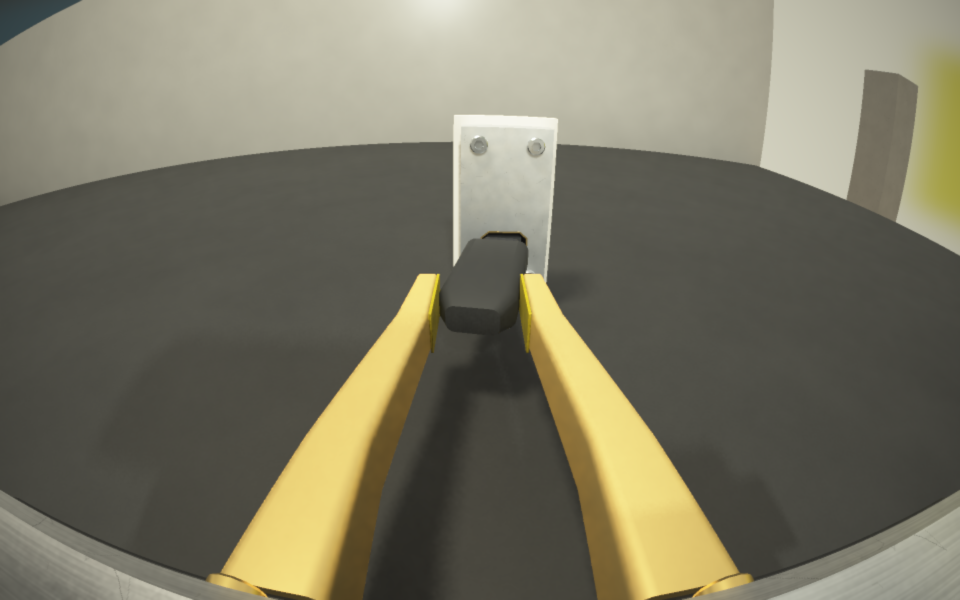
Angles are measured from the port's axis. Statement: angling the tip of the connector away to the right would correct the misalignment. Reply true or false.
false
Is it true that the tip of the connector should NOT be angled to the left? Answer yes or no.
no
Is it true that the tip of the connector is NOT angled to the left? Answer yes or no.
yes
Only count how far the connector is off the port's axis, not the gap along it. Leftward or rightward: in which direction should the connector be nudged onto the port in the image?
Rightward
